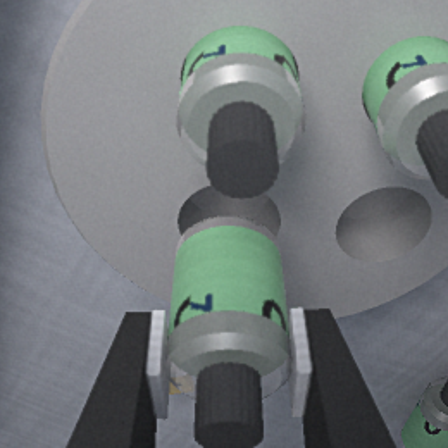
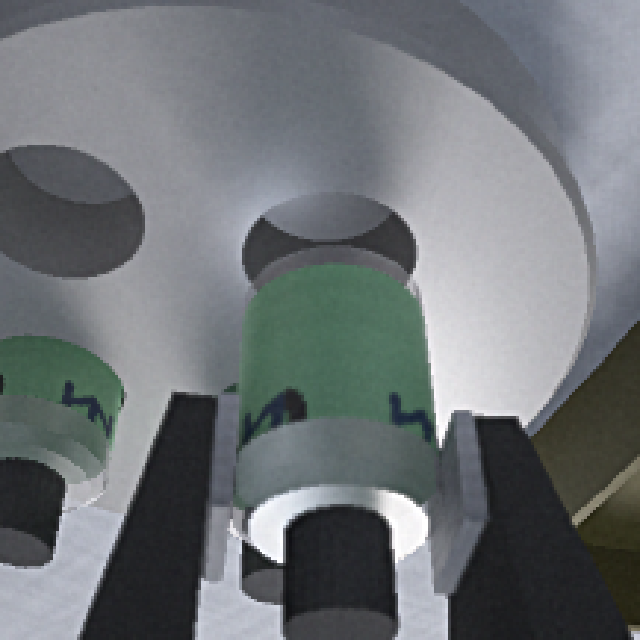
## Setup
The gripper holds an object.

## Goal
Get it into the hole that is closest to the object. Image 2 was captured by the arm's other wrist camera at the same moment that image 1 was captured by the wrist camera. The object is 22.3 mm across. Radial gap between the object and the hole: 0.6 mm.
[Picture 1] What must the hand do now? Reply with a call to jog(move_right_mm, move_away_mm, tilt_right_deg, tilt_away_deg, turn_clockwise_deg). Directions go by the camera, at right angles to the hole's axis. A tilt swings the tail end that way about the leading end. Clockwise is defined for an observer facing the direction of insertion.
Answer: jog(0.2, -0.5, 0, 0, 0)
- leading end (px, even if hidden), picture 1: x=228, y=249
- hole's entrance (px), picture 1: x=229, y=223
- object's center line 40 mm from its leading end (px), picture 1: x=228, y=403
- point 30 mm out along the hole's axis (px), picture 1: x=228, y=323
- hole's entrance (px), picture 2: x=329, y=258
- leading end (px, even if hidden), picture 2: x=332, y=299
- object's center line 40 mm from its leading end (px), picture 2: x=339, y=573
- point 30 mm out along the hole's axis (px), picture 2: x=335, y=437
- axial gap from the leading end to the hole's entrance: 8.1 mm
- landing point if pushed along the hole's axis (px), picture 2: x=331, y=256
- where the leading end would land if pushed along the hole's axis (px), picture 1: x=228, y=225

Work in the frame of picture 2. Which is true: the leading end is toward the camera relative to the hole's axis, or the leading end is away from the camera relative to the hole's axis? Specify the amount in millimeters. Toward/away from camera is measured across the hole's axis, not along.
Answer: toward, 0.5 mm

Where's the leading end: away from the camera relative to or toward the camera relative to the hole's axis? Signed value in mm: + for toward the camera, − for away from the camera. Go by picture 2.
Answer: +0.5
